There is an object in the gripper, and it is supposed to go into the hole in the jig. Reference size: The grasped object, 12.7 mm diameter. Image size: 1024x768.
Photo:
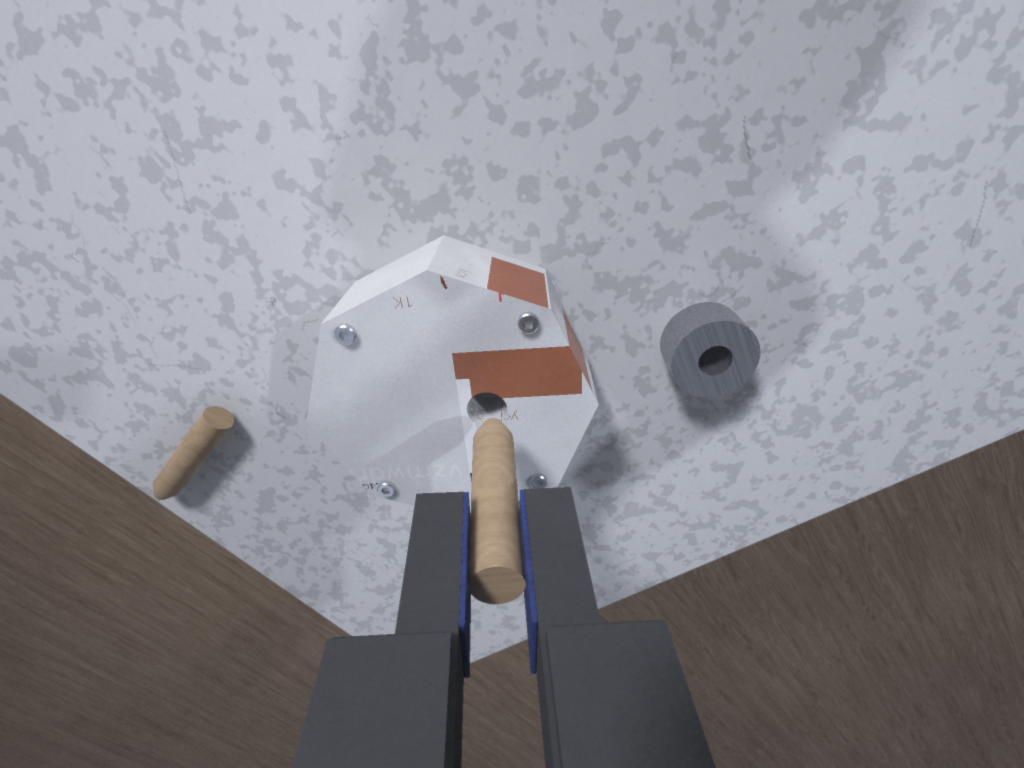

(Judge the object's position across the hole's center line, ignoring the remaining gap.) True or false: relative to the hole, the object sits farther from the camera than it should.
False
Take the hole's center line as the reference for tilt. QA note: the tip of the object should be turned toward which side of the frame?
Right
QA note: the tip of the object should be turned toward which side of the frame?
Right
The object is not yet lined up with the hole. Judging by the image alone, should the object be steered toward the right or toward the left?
Toward the left
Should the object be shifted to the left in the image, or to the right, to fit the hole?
It should be shifted to the left.
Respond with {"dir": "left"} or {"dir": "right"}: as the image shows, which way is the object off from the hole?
{"dir": "right"}
